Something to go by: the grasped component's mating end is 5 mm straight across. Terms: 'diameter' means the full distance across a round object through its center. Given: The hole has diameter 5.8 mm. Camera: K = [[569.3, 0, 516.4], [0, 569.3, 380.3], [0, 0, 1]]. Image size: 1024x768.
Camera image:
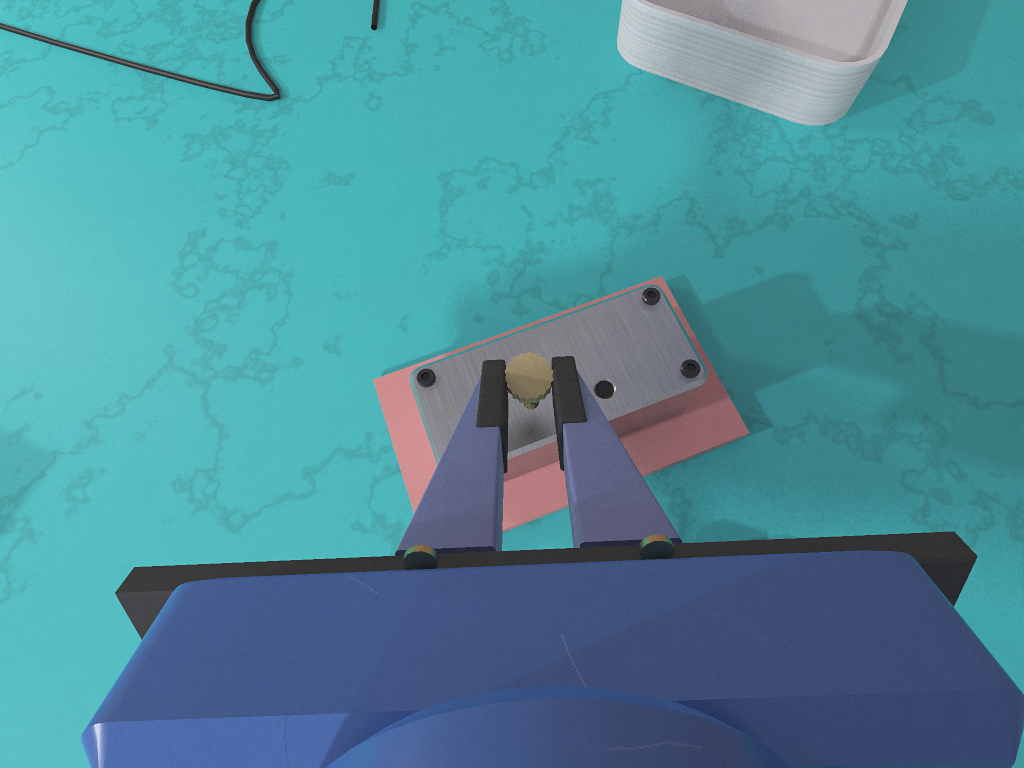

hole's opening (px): [604, 388]
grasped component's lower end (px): [530, 401]
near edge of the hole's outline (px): [603, 397]
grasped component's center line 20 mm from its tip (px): [529, 380]
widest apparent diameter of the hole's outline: 19 px
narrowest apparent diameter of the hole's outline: 17 px
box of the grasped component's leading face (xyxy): [522, 393, 539, 409]
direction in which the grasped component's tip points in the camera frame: [0.04, 0.29, 0.96]
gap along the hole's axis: 10.2 mm
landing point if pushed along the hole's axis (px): [531, 412]
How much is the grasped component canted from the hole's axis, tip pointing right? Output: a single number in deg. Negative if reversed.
-1
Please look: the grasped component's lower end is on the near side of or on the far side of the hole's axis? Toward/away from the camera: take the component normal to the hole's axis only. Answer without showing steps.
near side
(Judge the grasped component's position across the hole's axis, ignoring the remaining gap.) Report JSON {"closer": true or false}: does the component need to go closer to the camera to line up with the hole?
{"closer": false}
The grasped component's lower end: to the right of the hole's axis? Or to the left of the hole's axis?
left
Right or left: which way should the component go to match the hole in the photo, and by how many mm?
Right, 20.9 mm
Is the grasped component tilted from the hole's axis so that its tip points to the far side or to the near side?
far side
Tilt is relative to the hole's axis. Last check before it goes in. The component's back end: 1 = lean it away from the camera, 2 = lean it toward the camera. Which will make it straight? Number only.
1
